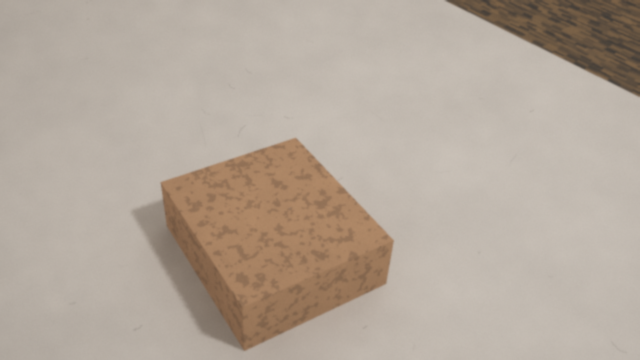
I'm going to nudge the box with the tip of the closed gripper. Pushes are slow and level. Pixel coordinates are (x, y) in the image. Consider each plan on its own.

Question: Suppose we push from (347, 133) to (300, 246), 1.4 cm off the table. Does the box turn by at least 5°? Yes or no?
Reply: Yes

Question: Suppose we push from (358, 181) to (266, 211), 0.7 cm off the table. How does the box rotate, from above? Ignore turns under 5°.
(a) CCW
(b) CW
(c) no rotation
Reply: a

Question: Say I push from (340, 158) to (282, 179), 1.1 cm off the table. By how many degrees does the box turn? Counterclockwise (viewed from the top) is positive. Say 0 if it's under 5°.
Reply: 17

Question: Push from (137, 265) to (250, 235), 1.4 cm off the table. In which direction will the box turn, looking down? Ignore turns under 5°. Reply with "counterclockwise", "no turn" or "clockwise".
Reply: no turn

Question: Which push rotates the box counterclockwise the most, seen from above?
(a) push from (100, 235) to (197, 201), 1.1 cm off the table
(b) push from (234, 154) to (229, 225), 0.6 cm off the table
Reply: (b)

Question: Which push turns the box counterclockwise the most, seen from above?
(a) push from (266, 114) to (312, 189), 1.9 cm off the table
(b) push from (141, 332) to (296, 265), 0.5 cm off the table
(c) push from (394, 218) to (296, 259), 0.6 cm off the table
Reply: (b)
